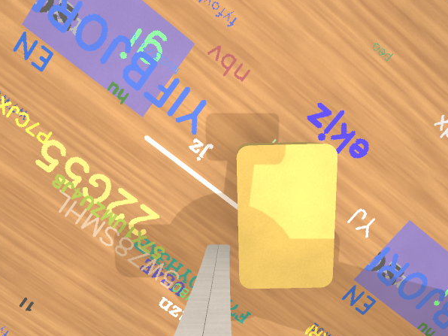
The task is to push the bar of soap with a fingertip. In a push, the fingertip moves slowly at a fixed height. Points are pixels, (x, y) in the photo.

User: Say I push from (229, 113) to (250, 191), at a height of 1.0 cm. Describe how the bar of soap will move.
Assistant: It slides, and turns counterclockwise by about 10° (seen from above).
